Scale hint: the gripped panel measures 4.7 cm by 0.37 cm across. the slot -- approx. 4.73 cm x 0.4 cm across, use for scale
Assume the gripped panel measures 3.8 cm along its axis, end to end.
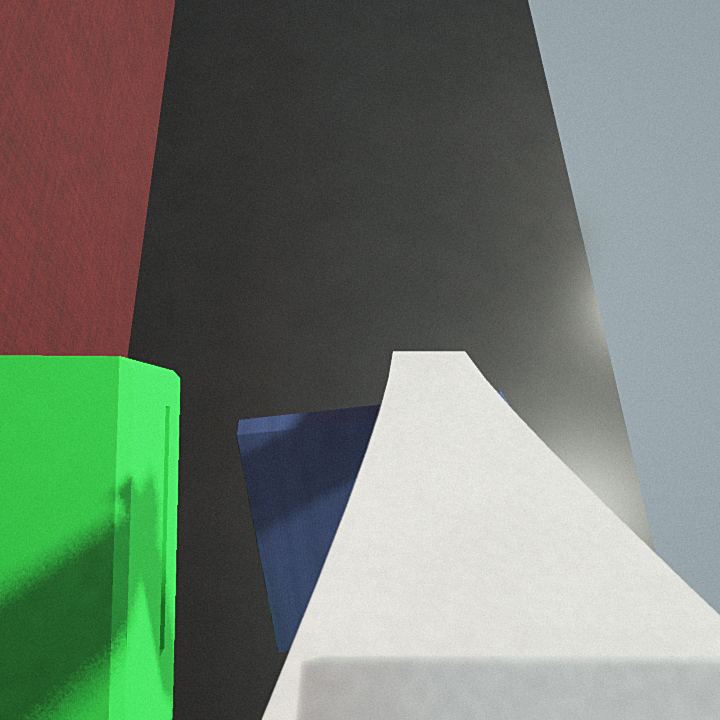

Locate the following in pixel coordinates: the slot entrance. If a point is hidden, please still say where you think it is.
(164, 527)

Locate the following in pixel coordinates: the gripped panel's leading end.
(259, 548)

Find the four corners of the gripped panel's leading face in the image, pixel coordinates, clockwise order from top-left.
(237, 420), (277, 633), (277, 652), (235, 435)

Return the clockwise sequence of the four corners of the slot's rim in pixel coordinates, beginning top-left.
(165, 405), (169, 405), (164, 648), (159, 657)

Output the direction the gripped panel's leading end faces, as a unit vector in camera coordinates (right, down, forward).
[-0.99, 0.10, -0.08]

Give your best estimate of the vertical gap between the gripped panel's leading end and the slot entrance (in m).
0.0196 m

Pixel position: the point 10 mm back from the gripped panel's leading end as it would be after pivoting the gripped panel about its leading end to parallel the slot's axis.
(322, 546)

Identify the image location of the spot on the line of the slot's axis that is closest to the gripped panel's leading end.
(266, 525)

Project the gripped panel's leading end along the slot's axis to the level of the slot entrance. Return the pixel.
(131, 552)

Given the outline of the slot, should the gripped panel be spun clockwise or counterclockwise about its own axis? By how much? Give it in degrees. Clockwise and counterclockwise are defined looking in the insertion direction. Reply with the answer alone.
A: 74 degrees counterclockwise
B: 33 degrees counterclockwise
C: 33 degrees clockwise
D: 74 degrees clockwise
C

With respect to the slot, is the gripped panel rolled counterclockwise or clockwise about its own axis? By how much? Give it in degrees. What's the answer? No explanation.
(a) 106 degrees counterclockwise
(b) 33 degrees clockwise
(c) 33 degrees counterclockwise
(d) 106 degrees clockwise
c

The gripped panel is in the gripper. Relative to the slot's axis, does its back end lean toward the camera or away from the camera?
Toward

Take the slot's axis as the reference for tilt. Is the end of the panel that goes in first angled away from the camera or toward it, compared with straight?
away

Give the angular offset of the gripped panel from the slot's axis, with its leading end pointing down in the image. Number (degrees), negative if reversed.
+6

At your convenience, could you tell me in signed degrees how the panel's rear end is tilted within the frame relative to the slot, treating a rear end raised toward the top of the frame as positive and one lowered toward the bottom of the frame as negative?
+6°

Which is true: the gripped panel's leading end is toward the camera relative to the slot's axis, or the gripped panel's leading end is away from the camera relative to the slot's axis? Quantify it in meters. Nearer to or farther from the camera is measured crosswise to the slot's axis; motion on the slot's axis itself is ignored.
Toward, 0.0233 m

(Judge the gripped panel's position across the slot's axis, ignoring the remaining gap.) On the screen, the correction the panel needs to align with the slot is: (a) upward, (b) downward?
(a) upward

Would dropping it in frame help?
No

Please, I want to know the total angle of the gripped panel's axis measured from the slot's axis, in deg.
7 degrees
